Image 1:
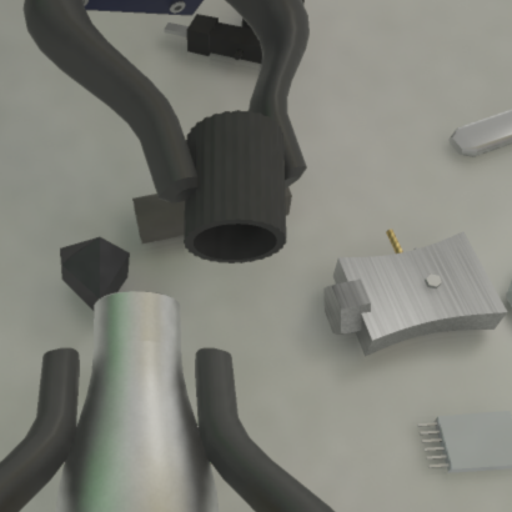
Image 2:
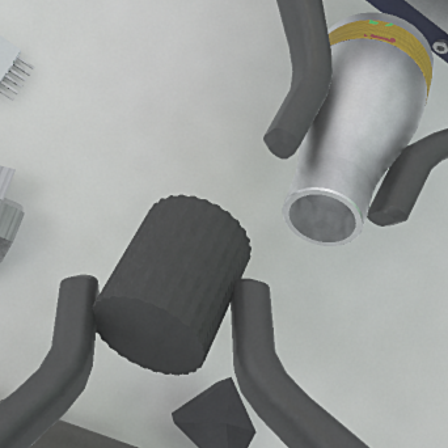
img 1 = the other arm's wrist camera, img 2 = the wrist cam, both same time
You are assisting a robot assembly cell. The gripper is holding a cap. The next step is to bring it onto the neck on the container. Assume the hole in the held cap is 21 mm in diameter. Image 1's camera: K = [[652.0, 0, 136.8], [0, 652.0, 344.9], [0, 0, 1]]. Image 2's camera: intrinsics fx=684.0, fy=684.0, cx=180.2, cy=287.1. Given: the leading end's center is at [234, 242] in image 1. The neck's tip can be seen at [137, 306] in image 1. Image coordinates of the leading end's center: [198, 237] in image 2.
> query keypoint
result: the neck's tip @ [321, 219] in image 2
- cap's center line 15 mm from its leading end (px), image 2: [173, 284]
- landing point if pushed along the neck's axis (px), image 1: [238, 316]
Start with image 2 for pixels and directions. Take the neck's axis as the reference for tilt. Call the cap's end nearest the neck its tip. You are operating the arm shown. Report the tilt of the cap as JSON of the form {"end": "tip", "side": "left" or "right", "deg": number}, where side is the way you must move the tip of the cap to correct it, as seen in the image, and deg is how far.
{"end": "tip", "side": "left", "deg": 2}
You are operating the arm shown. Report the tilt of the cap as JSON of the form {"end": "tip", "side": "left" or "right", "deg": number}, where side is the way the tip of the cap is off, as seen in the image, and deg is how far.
{"end": "tip", "side": "right", "deg": 2}
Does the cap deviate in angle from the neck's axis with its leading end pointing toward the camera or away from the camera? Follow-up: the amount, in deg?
2° away
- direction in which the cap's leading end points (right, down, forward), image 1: [-0.04, 0.96, -0.28]
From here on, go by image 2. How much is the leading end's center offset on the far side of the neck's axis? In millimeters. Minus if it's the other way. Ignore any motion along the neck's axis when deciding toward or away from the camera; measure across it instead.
-1
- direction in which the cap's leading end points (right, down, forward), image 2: [0.37, -0.73, 0.57]
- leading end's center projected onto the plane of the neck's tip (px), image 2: [225, 178]
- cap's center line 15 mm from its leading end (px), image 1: [234, 190]
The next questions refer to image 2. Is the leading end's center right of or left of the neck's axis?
left
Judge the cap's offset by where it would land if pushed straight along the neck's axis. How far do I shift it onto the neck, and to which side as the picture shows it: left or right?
26 mm to the right
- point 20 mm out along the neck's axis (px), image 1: [137, 229]
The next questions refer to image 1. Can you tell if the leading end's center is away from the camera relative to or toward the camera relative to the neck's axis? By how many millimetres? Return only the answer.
9 mm away
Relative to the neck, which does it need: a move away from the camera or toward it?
toward
